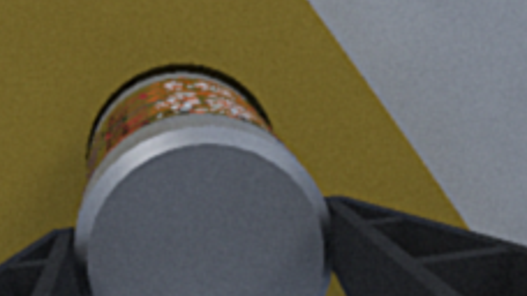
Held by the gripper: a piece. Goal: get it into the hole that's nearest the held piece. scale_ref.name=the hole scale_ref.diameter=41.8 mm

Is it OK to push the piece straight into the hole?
Yes. It's lined up and straight, so guide it straight in.
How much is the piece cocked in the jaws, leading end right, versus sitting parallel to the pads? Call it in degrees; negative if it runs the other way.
0
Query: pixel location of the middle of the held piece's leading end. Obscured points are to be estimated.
[180, 161]
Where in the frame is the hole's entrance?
[182, 159]
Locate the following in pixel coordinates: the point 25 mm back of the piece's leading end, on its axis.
[187, 188]
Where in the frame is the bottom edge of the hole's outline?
[182, 250]
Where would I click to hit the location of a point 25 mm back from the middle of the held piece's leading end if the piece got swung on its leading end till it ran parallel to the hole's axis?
[187, 188]
